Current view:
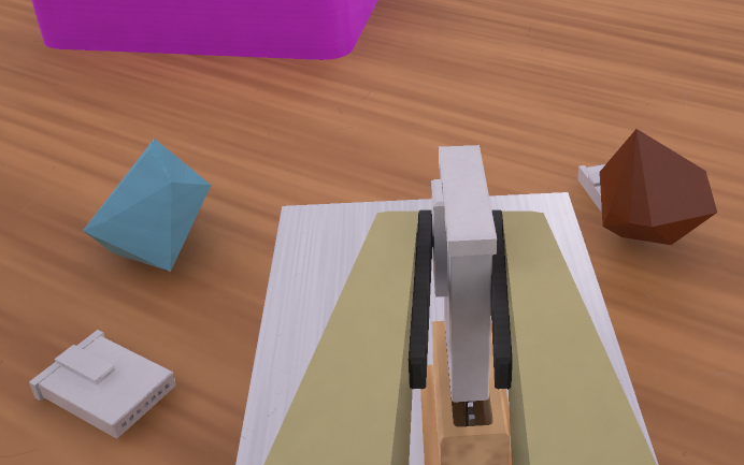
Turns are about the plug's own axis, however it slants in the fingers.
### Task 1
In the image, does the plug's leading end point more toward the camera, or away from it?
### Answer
Away
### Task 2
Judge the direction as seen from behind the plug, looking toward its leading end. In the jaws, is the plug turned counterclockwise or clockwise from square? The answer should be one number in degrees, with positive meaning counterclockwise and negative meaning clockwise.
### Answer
4.5
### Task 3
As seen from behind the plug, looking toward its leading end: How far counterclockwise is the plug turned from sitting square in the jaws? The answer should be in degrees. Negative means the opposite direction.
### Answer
4.5
